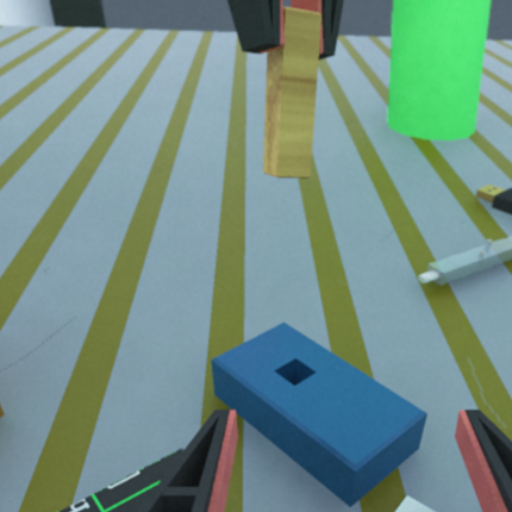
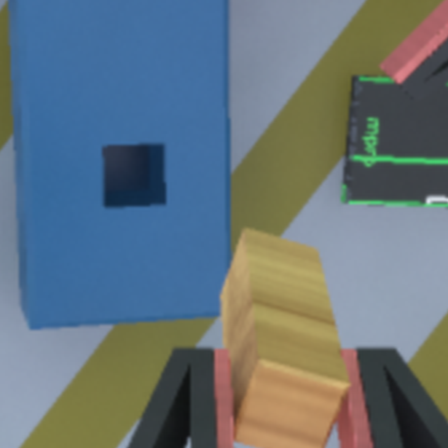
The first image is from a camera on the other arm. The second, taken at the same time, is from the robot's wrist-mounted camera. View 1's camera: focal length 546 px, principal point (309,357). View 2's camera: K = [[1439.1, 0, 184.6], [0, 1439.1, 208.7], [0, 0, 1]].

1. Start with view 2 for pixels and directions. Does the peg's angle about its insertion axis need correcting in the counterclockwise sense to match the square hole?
Yes.
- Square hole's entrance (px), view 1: (295,371)
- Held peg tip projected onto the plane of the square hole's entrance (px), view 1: (283,376)

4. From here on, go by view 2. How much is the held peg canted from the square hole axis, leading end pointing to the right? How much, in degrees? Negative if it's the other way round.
+11

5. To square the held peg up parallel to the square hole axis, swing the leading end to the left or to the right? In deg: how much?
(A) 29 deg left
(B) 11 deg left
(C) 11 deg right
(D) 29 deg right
B
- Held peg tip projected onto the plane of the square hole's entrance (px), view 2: (162,178)

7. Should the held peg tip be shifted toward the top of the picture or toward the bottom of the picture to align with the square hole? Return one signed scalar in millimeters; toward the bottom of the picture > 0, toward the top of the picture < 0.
-0.5

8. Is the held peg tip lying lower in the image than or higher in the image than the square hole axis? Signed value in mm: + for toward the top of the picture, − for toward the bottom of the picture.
-0.5
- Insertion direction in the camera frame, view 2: [-0.20, -0.18, 0.96]
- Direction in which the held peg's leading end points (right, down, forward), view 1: [-0.07, 0.91, 0.41]
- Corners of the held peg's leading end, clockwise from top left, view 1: (262,173), (294,174), (310,178), (277,178)
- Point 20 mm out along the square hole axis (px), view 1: (296,314)

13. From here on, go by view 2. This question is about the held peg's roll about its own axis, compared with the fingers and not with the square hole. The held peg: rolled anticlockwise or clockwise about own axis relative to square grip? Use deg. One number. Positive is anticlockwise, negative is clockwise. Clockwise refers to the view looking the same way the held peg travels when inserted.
-17
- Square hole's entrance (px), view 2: (134,175)
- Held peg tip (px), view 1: (286,176)
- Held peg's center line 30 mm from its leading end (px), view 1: (294,16)
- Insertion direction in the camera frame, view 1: [-0.04, 0.78, 0.62]
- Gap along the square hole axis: 58.1 mm
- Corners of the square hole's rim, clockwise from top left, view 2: (102,145), (164,142), (166,205), (103,208)

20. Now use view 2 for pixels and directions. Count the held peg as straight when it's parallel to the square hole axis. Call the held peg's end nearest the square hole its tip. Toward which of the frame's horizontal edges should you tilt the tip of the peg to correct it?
Toward the bottom edge

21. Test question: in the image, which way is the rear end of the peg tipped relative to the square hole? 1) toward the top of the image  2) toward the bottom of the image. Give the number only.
2
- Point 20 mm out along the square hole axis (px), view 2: (160,200)
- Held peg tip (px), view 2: (268,270)

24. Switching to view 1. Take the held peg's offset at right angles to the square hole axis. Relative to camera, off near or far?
Near

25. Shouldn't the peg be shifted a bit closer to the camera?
No

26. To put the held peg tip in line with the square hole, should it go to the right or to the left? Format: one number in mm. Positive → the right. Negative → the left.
+3.3

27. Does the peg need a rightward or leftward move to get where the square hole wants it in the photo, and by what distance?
Rightward, 3.3 mm
